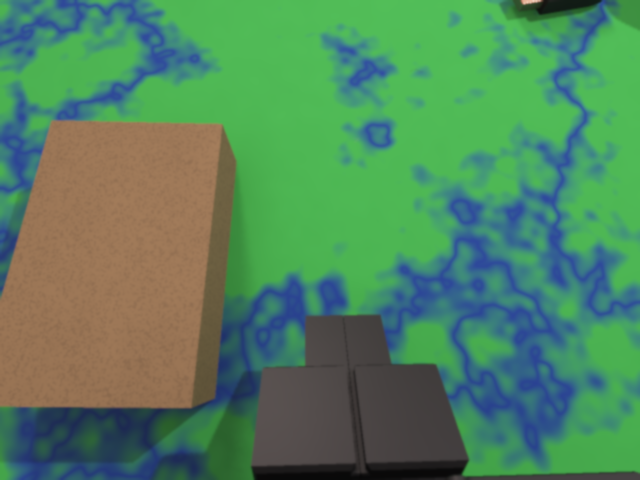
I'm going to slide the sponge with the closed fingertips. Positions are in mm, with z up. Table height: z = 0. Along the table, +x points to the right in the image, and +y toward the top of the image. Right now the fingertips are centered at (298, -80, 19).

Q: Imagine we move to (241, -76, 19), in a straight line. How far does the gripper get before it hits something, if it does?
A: About 22 mm

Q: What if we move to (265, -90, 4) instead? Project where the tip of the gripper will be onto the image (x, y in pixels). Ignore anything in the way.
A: (247, 359)

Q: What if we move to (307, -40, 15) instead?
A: (363, 220)
